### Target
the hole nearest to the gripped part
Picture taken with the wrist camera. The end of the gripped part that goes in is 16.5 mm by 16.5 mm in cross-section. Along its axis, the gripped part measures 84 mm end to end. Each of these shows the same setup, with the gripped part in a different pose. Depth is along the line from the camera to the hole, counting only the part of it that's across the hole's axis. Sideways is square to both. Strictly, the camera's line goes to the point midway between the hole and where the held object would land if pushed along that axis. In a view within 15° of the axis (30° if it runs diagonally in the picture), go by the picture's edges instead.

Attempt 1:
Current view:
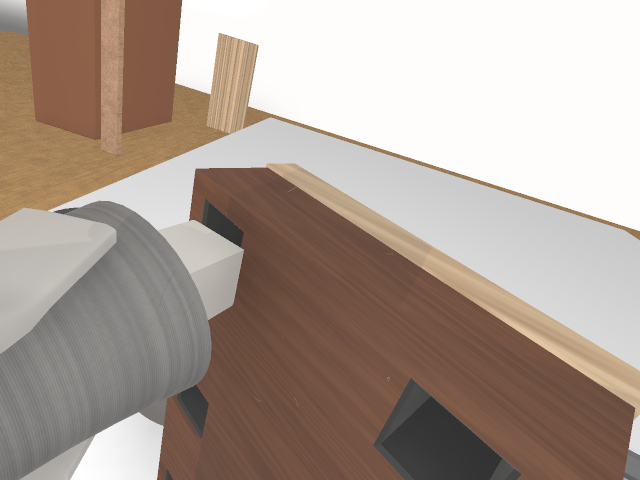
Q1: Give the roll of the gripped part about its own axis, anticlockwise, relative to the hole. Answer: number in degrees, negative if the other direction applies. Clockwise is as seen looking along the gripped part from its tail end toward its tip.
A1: 0
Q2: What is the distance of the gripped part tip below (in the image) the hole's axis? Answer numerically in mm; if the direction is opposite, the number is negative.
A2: 4
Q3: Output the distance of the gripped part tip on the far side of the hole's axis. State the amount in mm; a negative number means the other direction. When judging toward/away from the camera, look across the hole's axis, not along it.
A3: -3
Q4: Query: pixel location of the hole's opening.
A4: (218, 245)

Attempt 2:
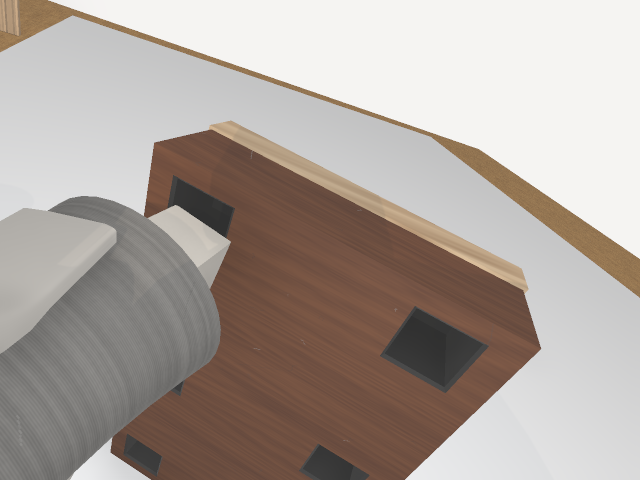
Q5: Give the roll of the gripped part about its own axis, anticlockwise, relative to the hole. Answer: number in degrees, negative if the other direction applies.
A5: -6
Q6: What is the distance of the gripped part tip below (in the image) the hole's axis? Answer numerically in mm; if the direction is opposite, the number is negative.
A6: 5
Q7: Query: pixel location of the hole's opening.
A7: (196, 221)

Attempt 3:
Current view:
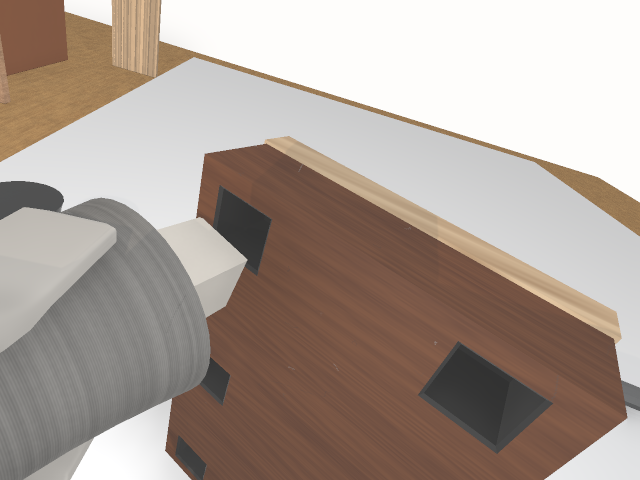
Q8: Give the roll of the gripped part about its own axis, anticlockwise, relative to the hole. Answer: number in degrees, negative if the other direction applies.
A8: -9
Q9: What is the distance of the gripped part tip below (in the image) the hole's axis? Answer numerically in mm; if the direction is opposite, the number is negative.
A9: 5
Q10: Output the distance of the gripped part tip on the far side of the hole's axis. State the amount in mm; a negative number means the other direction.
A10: 2
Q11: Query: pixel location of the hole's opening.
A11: (238, 231)

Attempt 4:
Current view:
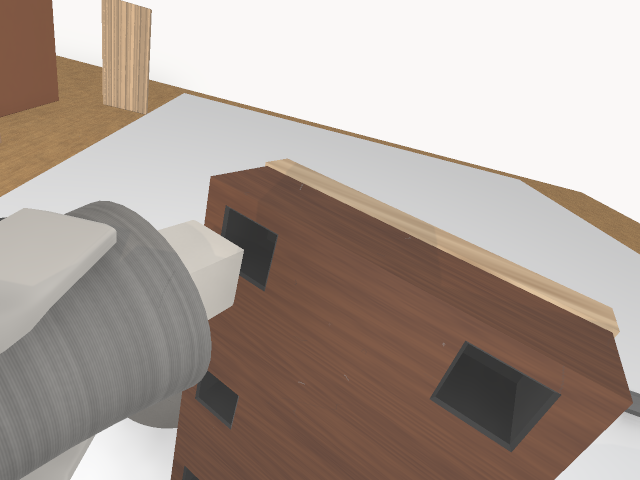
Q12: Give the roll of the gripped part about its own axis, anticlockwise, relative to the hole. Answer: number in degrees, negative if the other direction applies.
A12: 0
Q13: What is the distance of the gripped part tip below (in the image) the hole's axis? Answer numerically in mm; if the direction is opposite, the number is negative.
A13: 0
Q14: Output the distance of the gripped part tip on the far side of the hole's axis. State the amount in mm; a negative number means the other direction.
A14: 0
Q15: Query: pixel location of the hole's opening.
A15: (245, 248)

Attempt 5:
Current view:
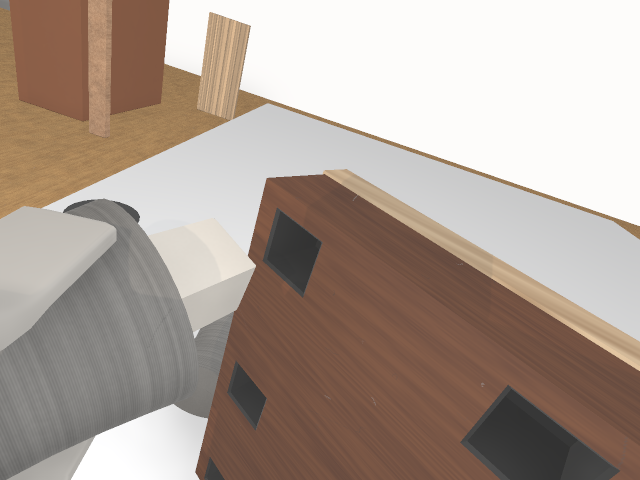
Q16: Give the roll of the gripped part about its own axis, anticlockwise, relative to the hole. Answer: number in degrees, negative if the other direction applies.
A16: -12
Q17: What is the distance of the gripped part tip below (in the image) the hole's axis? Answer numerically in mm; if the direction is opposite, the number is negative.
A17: -1
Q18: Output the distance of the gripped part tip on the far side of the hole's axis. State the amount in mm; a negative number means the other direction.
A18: 1
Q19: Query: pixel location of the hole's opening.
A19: (289, 252)

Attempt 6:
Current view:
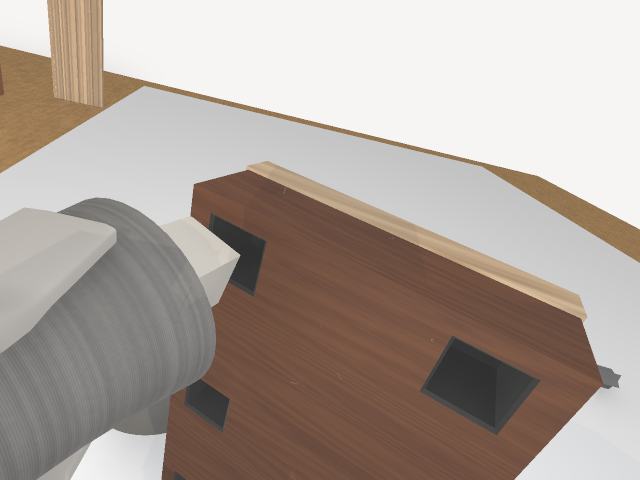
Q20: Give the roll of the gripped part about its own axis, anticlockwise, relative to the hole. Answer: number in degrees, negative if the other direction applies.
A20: -12
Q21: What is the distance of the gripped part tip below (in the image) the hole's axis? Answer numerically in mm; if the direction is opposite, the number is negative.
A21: -2
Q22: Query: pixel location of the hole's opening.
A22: (232, 255)

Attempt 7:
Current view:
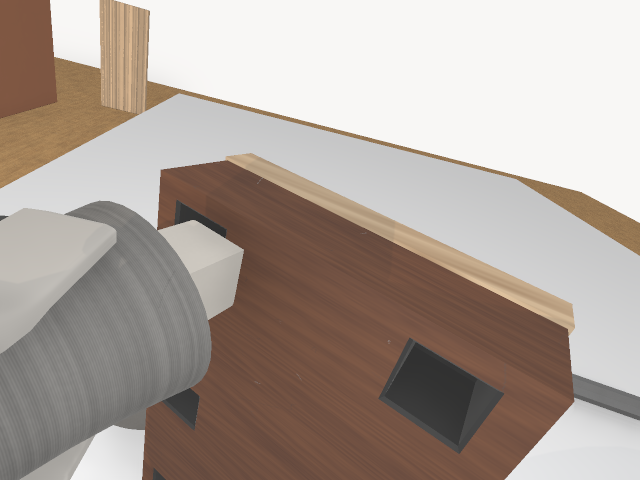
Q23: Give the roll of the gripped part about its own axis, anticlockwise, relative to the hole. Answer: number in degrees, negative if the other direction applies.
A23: 0
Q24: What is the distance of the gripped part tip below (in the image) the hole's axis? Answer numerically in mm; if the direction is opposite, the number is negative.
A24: 6
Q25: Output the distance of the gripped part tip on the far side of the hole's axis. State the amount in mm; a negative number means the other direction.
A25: -7
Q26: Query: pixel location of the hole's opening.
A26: (197, 244)

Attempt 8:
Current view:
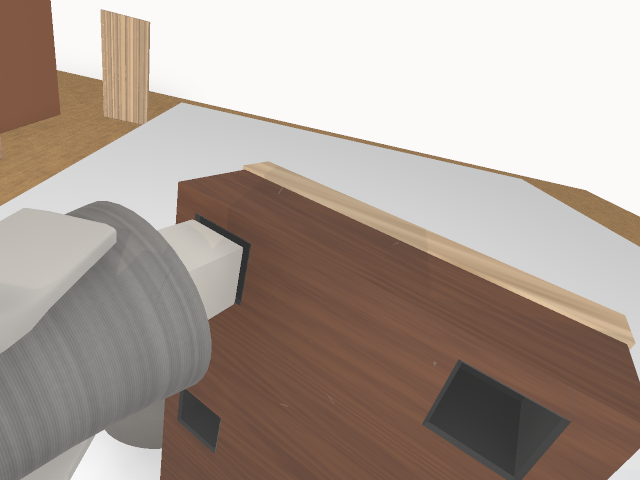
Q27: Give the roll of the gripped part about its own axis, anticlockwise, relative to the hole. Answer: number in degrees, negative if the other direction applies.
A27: 0
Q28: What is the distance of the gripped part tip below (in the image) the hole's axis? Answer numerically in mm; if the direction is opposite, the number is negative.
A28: 0
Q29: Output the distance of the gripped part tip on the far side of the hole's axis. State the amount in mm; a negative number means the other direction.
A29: 0
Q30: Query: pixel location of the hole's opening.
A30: (218, 259)
